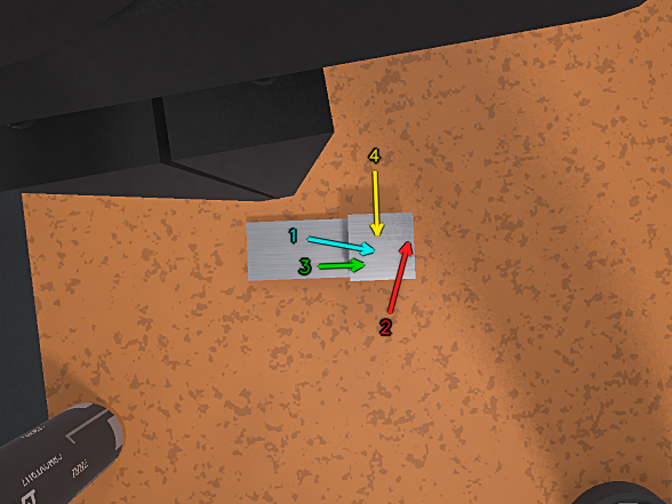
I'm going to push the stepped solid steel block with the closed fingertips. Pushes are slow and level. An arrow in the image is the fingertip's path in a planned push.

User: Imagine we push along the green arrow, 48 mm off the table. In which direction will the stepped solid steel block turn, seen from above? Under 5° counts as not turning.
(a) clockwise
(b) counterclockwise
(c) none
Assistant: b
